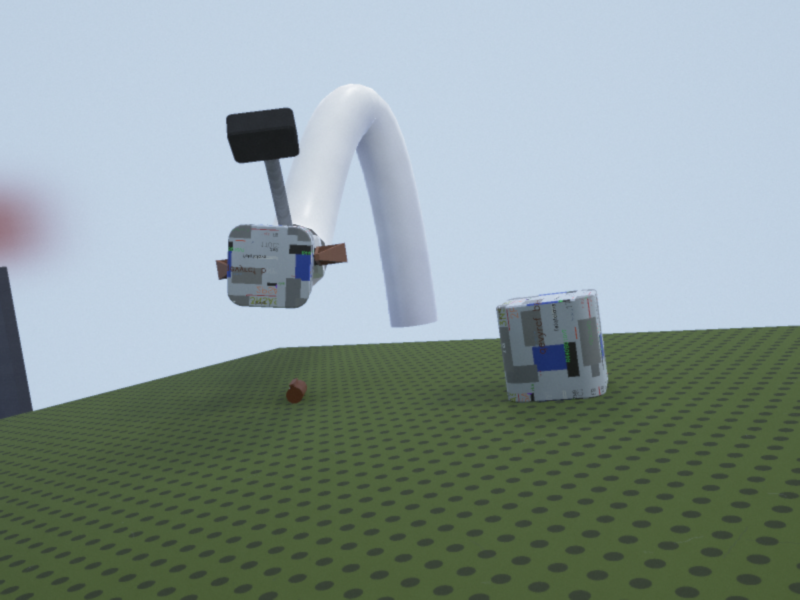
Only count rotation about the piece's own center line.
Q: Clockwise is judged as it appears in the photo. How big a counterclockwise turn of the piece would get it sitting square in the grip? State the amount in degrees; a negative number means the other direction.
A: 11
